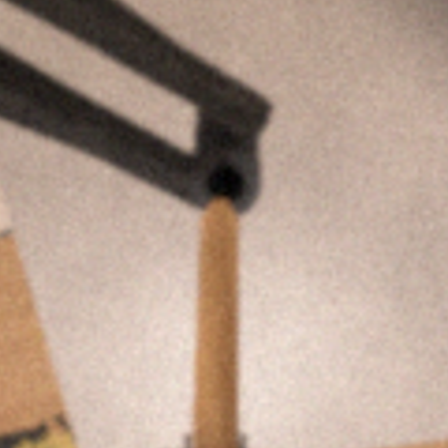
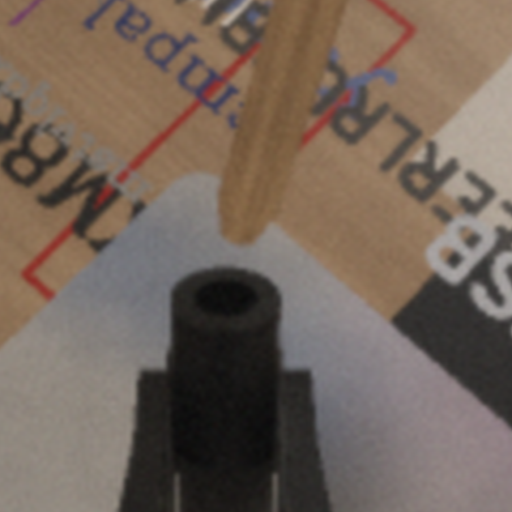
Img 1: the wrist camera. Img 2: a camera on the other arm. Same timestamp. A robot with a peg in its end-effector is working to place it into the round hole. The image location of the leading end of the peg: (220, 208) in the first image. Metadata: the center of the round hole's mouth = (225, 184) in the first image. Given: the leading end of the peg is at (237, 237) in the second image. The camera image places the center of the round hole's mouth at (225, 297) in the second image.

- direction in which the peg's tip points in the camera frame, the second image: [-0.28, 0.78, 0.56]
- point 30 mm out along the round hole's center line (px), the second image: (226, 10)
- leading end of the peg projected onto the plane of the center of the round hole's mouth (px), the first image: (220, 189)
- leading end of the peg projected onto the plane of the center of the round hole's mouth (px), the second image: (236, 300)
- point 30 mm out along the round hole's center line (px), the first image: (224, 266)

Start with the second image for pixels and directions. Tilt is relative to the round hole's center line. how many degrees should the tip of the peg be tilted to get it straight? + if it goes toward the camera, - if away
-6.9°

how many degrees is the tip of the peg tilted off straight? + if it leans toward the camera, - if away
+6.9°
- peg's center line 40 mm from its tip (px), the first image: (216, 402)
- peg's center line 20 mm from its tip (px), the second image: (298, 39)

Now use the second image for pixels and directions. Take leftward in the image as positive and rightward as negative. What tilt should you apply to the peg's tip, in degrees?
-15.3°
